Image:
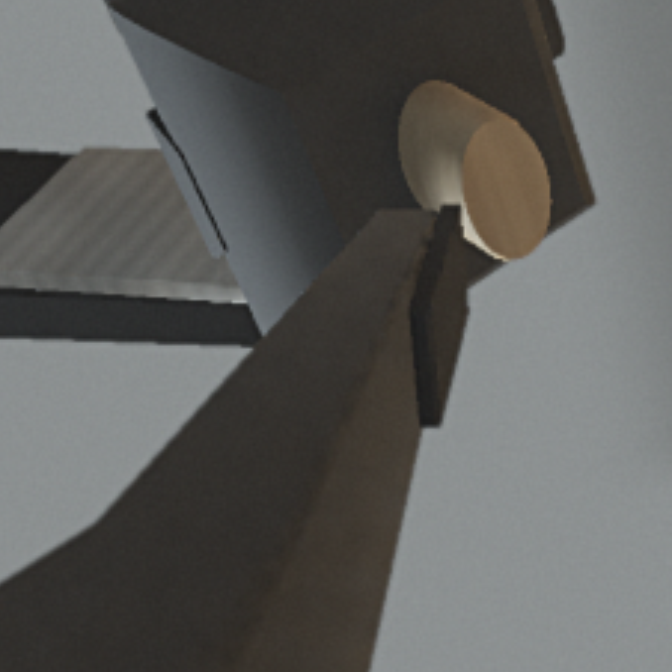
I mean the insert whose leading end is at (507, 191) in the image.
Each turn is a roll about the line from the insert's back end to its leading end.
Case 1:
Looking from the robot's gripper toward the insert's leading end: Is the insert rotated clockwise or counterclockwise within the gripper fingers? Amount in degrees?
6° clockwise

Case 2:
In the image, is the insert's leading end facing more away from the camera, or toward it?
Toward
